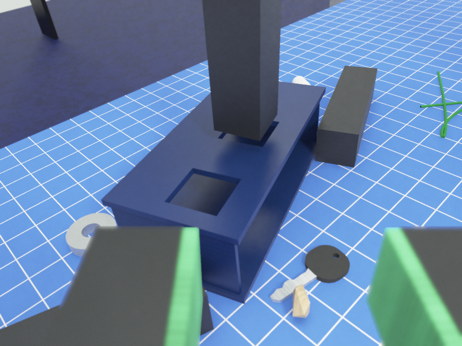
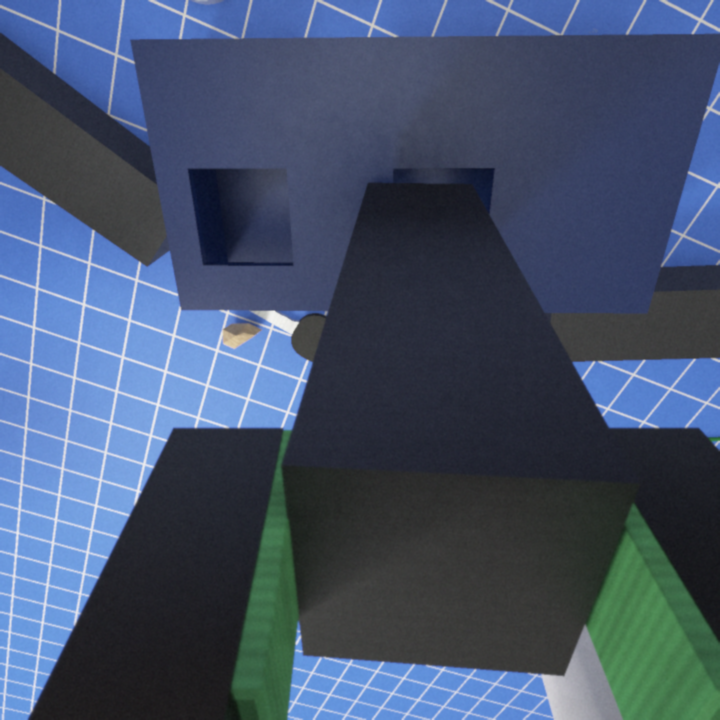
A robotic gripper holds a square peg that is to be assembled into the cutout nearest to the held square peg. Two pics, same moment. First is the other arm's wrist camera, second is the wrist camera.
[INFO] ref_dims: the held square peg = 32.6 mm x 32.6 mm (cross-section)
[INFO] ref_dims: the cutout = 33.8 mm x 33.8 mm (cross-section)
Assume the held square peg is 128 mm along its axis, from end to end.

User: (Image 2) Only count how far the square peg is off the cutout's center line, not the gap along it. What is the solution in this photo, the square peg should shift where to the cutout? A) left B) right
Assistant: B
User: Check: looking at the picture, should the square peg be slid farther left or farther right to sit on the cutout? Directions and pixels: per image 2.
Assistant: Farther right
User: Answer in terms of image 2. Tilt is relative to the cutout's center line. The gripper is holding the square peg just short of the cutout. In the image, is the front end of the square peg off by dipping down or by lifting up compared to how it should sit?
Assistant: up
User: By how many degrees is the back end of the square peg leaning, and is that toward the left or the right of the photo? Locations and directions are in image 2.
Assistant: 2.6°, toward the left.
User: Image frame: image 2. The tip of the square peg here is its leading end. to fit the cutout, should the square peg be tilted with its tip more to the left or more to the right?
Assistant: left
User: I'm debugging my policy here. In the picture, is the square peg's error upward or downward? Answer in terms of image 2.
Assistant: Downward
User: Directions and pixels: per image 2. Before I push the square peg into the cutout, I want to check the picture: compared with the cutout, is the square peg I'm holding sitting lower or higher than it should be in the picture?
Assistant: lower
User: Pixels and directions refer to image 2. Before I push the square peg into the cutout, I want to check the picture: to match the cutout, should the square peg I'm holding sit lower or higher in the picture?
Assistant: higher
